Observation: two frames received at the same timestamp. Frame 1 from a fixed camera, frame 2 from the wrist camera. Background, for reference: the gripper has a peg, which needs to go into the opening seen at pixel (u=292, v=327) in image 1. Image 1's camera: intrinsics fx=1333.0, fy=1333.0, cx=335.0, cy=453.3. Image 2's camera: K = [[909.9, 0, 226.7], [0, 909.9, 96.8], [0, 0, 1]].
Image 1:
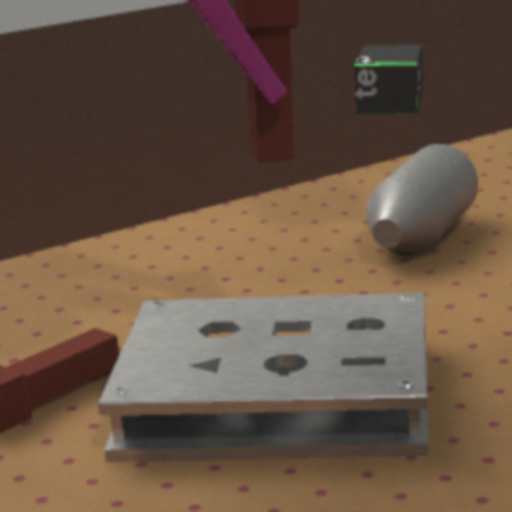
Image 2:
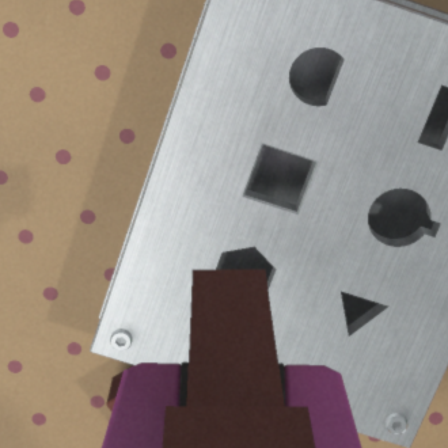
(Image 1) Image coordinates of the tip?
x=272, y=156
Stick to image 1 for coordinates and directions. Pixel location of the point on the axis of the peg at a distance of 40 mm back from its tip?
x=266, y=14
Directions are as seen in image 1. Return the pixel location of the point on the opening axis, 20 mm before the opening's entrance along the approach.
x=287, y=265
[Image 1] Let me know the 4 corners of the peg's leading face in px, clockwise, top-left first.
x=250, y=152, x=285, y=149, x=294, y=160, x=258, y=163
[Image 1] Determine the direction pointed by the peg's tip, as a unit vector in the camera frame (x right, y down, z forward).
[0.01, 0.87, 0.50]
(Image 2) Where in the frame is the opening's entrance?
x=280, y=179
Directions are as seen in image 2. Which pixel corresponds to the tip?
x=228, y=301
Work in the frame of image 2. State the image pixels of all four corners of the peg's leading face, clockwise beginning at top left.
x=192, y=268, x=265, y=268, x=263, y=334, x=192, y=334
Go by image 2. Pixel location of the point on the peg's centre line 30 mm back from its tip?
x=233, y=422
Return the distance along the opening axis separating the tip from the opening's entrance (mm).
49.9 mm
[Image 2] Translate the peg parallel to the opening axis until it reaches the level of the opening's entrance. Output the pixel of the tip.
x=229, y=179
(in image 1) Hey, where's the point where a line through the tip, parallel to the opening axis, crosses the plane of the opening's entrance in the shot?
x=283, y=315
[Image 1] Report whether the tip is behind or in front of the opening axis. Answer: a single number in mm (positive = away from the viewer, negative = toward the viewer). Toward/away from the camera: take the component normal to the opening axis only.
9.8
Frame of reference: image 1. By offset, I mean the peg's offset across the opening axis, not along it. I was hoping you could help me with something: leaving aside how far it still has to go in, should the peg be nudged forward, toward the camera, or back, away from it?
forward
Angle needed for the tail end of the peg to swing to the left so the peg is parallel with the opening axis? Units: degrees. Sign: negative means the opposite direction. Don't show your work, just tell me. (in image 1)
2
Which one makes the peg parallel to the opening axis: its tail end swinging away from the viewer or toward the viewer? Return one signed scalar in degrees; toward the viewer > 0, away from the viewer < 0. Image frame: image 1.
-1
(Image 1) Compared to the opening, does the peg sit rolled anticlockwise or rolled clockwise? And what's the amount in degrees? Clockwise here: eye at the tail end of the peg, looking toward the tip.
Anticlockwise, 18°
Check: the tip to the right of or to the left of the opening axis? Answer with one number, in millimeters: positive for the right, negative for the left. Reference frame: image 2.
-10.1
